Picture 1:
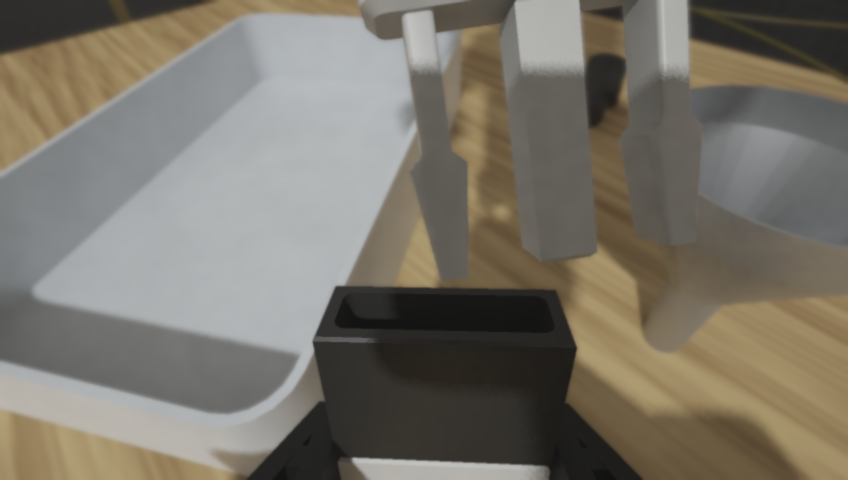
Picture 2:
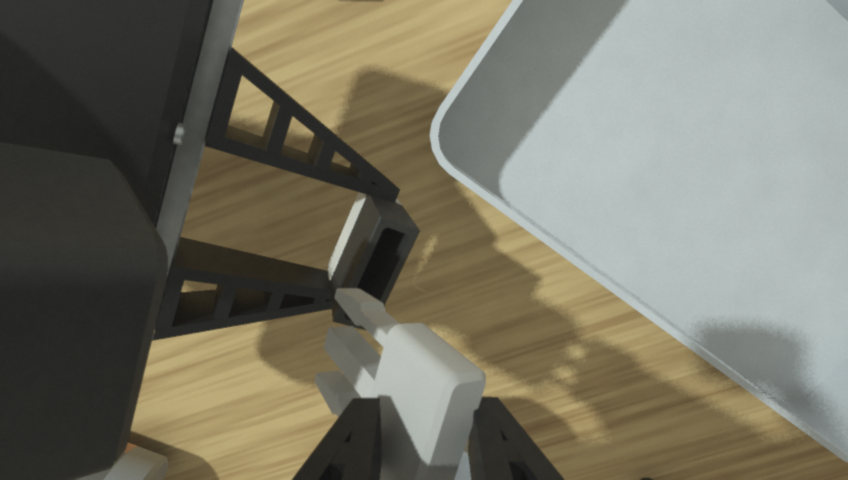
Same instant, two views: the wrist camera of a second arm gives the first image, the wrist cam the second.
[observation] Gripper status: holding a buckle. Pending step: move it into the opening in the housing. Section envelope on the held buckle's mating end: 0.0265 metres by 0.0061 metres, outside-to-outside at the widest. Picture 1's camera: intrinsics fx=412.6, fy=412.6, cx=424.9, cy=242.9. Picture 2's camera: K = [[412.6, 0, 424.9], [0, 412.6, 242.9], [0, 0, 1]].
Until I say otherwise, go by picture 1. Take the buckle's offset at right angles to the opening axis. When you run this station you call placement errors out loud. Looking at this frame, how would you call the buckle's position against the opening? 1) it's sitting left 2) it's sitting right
2
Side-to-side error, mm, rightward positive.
12 mm
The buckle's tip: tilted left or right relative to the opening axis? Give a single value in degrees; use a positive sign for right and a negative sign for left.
10.8
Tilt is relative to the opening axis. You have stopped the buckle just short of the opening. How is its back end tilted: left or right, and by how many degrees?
Left, 10.8°
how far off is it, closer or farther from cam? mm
closer, 5 mm
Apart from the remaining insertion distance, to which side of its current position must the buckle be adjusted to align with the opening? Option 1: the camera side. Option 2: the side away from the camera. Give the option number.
2
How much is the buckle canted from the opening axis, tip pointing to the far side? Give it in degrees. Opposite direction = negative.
-17.9
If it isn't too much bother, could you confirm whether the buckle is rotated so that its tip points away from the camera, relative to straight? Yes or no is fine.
No
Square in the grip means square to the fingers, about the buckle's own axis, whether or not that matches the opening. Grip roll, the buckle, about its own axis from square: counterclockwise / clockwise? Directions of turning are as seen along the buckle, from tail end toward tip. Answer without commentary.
clockwise
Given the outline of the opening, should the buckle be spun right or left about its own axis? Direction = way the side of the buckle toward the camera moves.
left
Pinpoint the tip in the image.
[557, 254]
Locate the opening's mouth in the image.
[443, 311]
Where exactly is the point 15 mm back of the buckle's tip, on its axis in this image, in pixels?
[543, 97]
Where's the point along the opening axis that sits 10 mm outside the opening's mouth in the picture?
[443, 245]
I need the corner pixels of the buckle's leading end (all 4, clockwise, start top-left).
[436, 265], [657, 231], [697, 241], [440, 281]
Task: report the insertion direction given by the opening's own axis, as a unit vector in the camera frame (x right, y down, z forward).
[0.02, 0.86, 0.50]
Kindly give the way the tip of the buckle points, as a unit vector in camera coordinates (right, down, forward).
[0.15, 0.97, 0.18]
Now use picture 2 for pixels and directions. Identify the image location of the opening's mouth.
[376, 277]
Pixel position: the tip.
[337, 336]
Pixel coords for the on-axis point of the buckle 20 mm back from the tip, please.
[380, 385]
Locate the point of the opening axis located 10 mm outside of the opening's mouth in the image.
[382, 296]
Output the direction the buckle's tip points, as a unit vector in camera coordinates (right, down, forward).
[-0.58, -0.31, 0.75]
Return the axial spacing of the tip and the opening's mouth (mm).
13
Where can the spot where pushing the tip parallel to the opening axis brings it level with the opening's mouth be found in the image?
[334, 307]
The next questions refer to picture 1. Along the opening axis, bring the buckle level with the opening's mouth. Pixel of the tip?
[541, 352]
